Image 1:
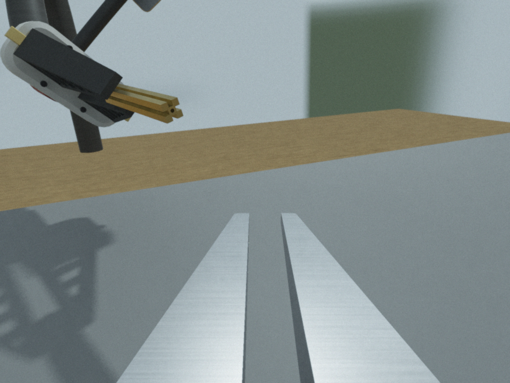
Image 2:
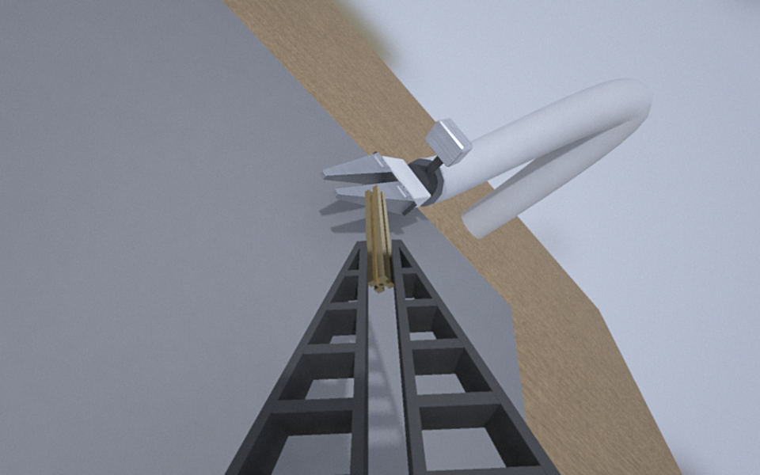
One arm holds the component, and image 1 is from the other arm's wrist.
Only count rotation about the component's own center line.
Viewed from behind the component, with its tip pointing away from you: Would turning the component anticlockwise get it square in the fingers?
No
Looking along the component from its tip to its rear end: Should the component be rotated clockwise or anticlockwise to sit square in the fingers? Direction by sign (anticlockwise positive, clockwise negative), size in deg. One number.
31
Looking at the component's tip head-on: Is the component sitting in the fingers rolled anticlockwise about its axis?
No
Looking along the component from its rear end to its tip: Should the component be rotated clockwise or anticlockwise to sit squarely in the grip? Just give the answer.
Clockwise
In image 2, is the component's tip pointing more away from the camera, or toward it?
Away
